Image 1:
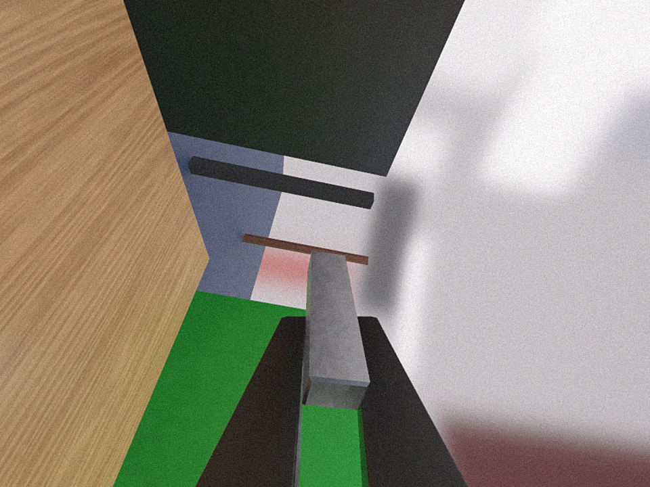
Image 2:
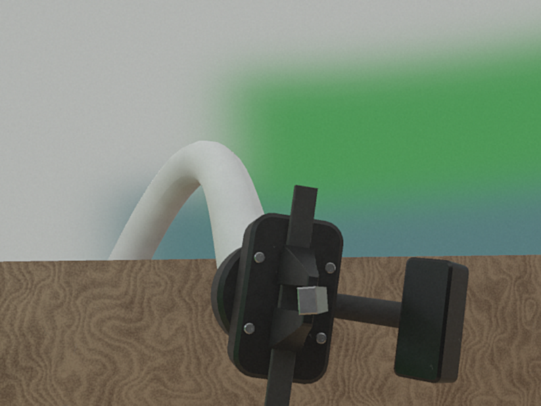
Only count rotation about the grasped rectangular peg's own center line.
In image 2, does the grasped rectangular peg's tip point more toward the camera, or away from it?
toward
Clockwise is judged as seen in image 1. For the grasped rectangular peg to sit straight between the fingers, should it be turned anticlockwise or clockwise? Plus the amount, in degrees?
11.2° anticlockwise
